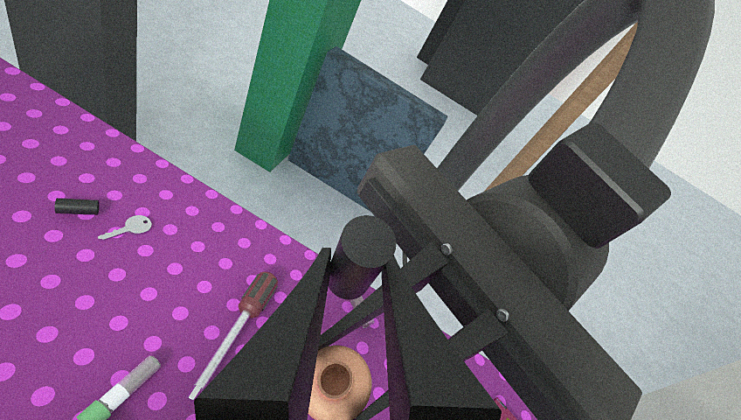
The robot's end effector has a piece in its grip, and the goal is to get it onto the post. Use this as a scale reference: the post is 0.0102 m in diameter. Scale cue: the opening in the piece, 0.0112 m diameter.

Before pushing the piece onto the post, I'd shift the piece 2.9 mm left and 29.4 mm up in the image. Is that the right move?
No. That move goes the wrong way. Swing the piece's rear end 8° left, pivoting on its leading end. Shift the piece 2.9 mm left and 29.4 mm down in the image. Then slide it straight on.

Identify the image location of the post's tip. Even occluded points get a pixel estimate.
x=335, y=379

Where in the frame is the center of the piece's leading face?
x=348, y=278

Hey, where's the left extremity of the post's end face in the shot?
x=317, y=379

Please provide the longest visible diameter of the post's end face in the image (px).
39

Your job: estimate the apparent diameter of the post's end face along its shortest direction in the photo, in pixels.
36

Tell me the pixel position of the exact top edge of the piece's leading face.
x=348, y=257

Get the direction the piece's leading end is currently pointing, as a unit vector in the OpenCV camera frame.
[-0.22, 0.45, 0.87]

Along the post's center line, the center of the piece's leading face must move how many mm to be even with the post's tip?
Hard to tell when looking along the axis: roughly 0 to 8 mm. A side view would help.

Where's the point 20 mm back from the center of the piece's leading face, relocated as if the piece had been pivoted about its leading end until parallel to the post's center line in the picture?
x=350, y=254
